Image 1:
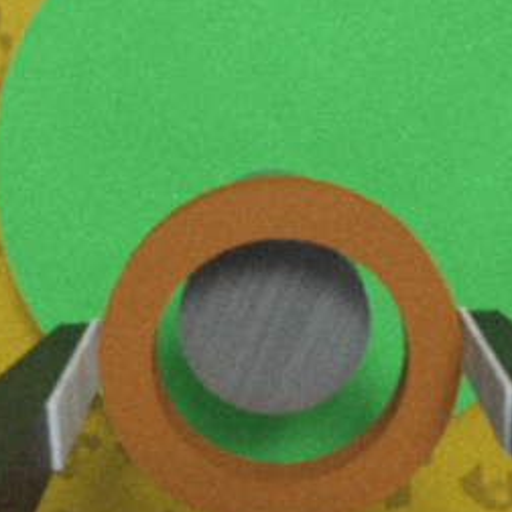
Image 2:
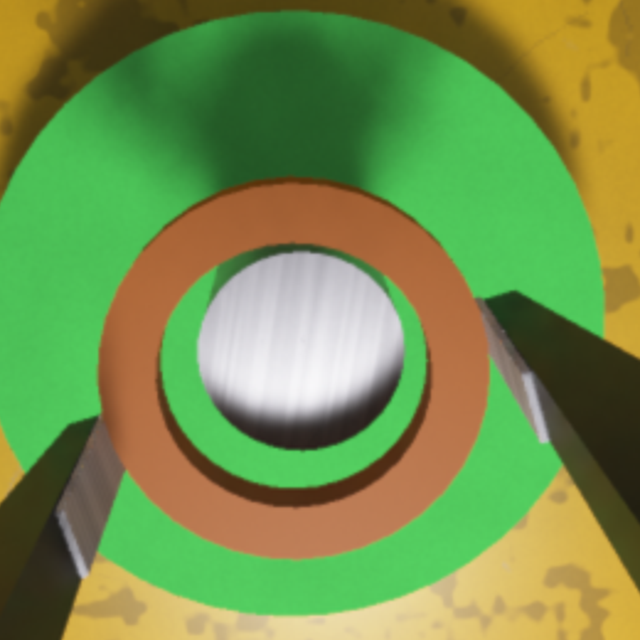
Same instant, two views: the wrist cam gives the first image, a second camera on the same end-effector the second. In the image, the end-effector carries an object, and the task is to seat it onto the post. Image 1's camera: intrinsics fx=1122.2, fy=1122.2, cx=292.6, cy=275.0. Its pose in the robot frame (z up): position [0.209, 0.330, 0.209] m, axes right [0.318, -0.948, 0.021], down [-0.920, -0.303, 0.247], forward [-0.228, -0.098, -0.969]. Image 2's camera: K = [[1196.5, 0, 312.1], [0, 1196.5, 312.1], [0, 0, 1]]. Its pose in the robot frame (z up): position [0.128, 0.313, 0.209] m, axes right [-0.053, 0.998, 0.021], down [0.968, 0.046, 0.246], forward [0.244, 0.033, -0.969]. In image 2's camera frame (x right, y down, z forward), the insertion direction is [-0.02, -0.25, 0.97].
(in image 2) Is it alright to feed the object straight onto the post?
Yes. It's lined up and straight, so push it straight on.
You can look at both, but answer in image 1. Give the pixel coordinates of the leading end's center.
[280, 348]
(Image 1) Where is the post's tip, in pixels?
[274, 323]
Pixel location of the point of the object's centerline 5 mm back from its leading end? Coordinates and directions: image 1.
[280, 361]
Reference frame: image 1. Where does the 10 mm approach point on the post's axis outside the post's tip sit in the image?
[274, 346]
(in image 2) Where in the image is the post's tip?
[301, 353]
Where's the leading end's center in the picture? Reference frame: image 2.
[294, 363]
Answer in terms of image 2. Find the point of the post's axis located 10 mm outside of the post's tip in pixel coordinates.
[302, 378]
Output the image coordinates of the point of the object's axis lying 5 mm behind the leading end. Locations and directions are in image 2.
[294, 376]
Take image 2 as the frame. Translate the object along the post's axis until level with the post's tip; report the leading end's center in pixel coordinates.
[293, 346]
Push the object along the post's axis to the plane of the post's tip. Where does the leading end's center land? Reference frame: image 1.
[279, 331]
